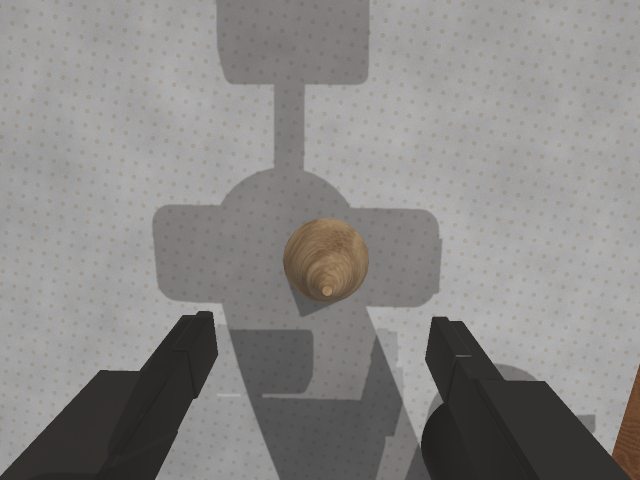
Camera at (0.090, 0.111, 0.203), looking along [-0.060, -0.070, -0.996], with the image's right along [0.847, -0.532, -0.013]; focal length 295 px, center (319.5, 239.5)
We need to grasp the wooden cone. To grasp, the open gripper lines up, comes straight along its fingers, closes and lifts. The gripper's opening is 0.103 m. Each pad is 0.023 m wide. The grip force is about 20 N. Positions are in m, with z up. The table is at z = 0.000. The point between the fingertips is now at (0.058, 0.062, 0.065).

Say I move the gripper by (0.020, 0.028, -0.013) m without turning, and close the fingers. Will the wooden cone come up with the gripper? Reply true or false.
true

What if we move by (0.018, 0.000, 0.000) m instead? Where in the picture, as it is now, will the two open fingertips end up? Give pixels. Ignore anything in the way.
(247, 314) and (461, 319)

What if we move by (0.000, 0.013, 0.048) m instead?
(138, 361) and (459, 369)
